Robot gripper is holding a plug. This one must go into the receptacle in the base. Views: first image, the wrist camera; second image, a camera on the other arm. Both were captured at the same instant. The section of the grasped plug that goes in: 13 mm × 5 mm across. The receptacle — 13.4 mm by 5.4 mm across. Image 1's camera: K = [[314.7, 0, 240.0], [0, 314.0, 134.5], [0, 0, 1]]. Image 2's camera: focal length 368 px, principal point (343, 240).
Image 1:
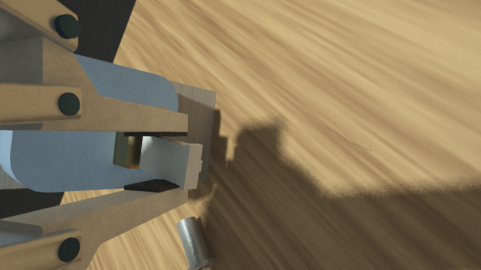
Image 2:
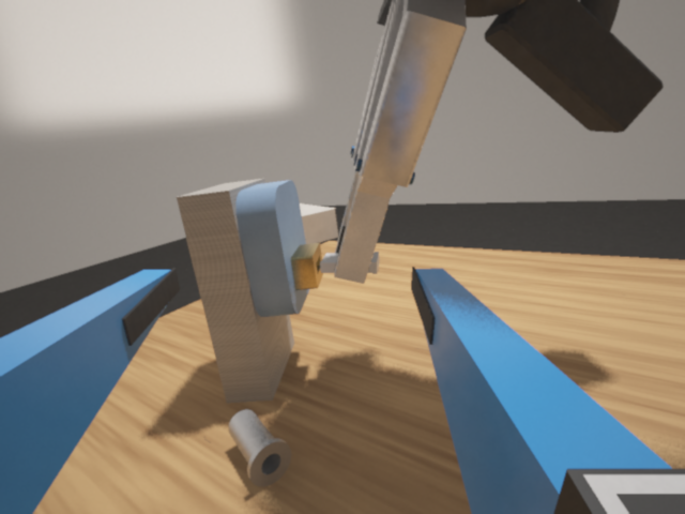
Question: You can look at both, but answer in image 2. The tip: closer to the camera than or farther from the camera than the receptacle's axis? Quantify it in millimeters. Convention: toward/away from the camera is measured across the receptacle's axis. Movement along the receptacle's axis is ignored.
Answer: 5.2 mm closer
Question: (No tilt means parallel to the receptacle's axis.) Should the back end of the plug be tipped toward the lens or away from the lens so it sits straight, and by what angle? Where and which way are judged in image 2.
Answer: Away from the lens, 4°
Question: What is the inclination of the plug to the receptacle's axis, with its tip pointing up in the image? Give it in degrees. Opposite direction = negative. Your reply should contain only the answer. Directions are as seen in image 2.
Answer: 5
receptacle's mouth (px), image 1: (148, 137)
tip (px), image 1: (146, 150)
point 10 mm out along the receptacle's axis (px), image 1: (163, 139)
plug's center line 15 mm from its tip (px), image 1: (172, 159)
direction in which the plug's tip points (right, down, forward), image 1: [-0.76, -0.17, 0.62]
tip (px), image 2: (323, 262)
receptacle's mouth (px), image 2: (318, 264)
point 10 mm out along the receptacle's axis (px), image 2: (339, 262)
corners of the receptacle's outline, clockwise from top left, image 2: (319, 255), (321, 265), (317, 274), (315, 263)
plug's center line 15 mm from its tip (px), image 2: (355, 262)
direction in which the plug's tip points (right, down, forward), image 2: [-0.98, 0.02, 0.17]
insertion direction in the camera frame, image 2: [-0.99, 0.11, 0.10]
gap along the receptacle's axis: 3.2 mm
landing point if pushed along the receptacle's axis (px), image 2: (316, 263)
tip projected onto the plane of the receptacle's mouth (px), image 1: (142, 149)
